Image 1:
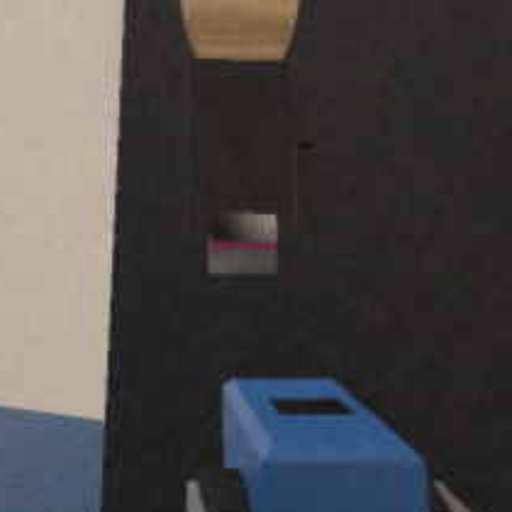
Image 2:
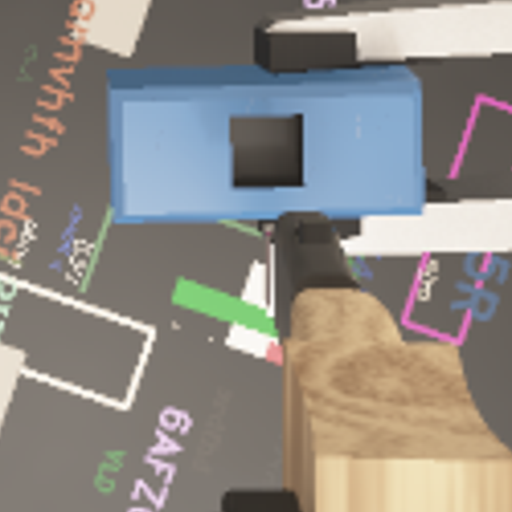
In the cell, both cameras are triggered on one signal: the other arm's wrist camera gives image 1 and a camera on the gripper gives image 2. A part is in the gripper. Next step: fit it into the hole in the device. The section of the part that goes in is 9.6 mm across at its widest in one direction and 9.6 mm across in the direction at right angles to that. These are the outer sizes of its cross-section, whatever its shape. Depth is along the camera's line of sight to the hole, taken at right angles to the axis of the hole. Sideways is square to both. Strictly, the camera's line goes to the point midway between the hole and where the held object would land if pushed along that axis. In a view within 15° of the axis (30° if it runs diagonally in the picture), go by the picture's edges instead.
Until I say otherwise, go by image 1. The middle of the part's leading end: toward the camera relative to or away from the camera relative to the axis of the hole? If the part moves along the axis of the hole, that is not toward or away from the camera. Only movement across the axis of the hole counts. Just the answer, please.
Toward

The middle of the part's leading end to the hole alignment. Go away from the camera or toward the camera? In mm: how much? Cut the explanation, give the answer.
3 mm away

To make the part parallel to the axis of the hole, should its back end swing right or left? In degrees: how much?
1° left

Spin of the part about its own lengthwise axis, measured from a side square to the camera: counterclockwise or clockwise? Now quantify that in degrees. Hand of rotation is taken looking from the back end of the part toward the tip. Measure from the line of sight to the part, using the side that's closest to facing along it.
5° counterclockwise

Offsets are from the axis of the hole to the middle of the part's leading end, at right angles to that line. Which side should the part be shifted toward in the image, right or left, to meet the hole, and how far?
Right, 10 mm

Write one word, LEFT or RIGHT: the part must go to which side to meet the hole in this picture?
RIGHT

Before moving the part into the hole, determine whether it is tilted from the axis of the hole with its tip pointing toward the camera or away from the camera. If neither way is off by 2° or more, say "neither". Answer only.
Toward

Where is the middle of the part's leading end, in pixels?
x=241, y=274

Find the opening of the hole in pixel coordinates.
x=309, y=406

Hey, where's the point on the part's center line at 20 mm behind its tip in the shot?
x=240, y=142

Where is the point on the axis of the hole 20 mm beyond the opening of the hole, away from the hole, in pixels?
x=304, y=267

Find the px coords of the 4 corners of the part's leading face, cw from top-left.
x=209, y=272, x=267, y=273, x=275, y=275, x=213, y=274

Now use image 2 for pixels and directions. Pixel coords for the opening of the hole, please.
x=266, y=151

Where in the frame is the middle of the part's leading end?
x=298, y=260

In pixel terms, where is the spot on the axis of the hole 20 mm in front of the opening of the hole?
x=286, y=190

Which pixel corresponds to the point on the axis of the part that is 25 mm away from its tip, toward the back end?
x=320, y=324

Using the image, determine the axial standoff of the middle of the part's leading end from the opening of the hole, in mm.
19

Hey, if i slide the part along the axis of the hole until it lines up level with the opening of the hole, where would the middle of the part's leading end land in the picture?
x=279, y=217

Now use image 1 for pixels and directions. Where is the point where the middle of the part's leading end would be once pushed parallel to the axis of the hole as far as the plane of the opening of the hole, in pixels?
x=244, y=408

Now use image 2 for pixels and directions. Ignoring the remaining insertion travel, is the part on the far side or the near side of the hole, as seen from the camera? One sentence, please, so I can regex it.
It is on the far side.
